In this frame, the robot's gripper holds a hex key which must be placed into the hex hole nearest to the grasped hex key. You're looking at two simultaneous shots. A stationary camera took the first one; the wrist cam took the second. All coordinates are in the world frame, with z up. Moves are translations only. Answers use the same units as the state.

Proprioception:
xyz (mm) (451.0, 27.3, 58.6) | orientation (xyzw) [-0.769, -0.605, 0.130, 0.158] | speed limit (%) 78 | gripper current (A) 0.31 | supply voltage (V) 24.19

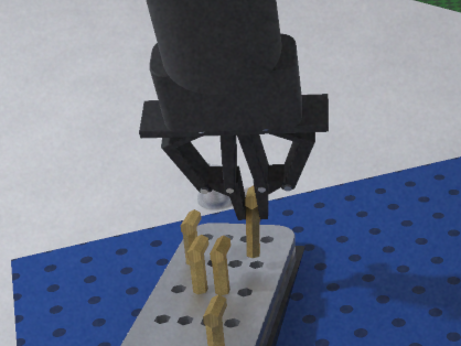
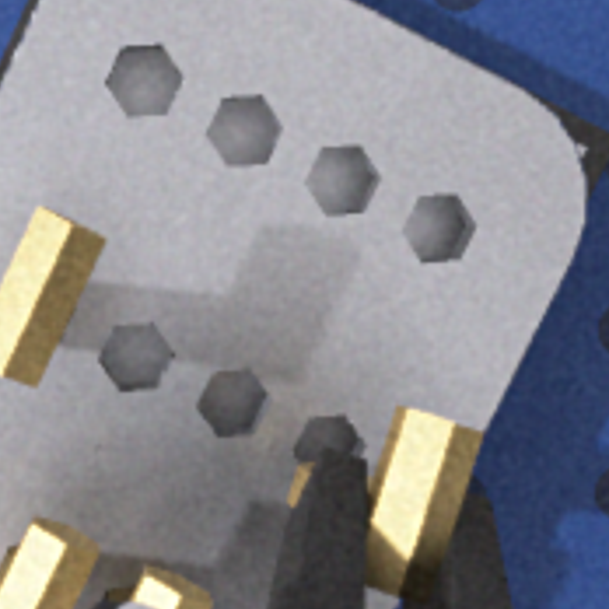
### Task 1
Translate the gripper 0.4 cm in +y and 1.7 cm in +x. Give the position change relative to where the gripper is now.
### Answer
(17.0, 4.0, 0.0)
